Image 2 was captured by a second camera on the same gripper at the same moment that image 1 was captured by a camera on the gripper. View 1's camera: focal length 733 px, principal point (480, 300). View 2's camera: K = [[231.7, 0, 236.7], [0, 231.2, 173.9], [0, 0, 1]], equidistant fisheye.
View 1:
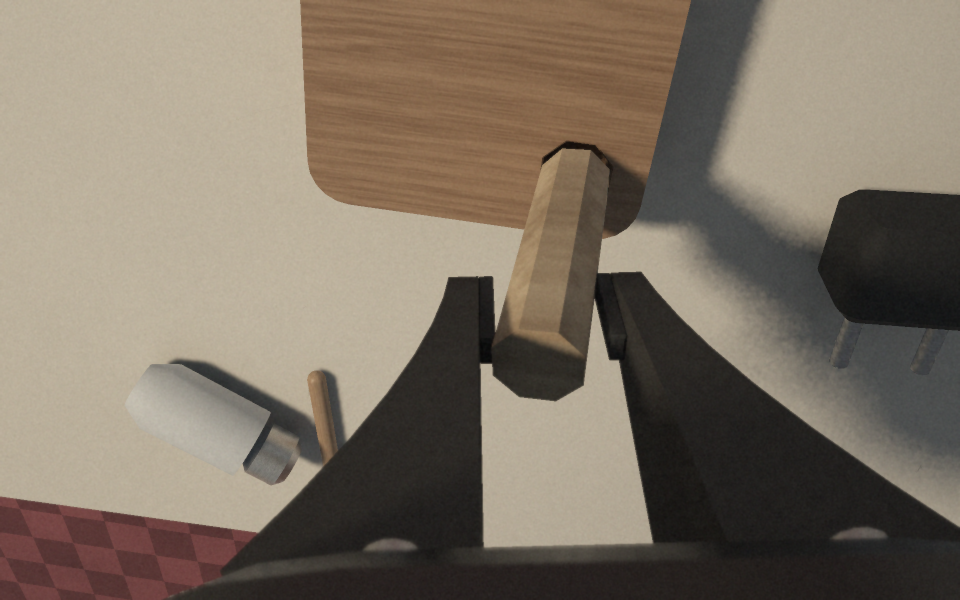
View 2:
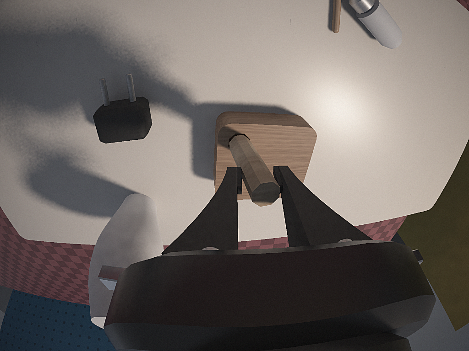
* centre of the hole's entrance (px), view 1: (575, 175)
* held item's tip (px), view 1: (575, 179)
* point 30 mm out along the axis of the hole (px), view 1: (572, 248)
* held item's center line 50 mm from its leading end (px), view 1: (542, 341)
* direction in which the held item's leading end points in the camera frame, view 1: [0.20, -0.61, 0.77]
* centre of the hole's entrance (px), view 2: (239, 143)
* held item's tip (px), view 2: (239, 144)
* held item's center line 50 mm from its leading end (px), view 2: (262, 187)
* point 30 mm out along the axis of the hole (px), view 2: (247, 168)
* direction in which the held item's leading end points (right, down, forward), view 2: [-0.21, -0.52, 0.83]
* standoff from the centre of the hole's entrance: 2 mm
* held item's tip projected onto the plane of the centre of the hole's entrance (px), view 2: (239, 143)
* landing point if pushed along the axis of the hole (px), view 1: (575, 175)

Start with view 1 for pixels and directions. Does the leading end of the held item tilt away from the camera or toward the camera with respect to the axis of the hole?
toward

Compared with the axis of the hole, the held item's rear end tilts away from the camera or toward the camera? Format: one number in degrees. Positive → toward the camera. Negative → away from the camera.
-4

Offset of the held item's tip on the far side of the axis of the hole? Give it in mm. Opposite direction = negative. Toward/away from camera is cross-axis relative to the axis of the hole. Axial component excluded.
0

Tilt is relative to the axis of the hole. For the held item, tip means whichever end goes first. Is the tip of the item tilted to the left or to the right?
The tip is tilted to the right.

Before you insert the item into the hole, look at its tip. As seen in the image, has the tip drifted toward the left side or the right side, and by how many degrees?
The right side, 4 degrees

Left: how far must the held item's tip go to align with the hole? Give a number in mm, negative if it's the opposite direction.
0
